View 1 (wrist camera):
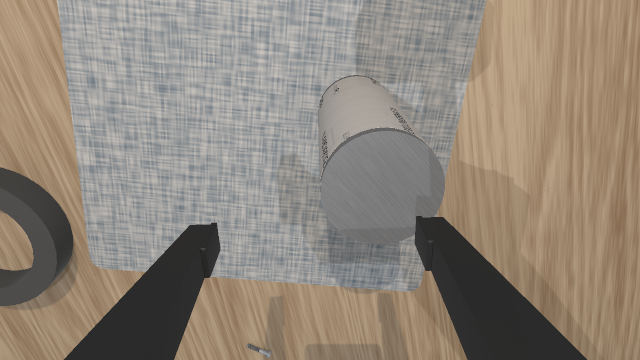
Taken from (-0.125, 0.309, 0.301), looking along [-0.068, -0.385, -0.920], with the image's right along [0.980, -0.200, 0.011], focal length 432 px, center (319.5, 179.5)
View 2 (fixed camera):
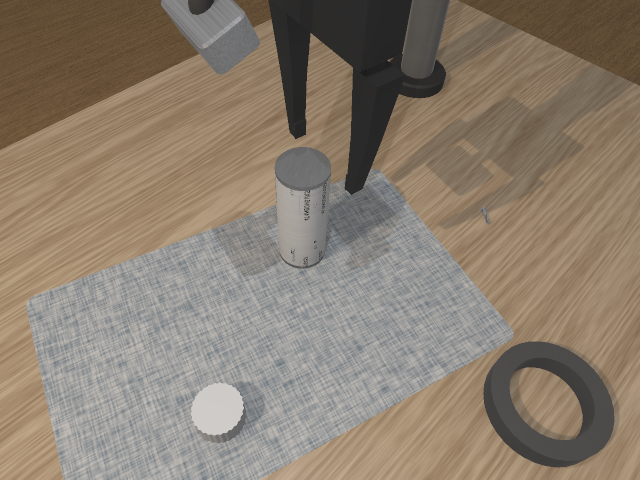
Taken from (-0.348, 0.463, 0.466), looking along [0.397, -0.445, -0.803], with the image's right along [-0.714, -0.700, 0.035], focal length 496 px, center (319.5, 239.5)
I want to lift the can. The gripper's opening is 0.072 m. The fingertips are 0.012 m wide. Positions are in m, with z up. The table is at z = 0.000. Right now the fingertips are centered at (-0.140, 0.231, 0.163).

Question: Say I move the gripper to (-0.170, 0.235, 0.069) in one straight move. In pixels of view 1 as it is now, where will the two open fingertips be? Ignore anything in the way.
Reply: (200, 155) and (327, 151)

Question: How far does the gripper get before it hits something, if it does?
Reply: About 0.031 m
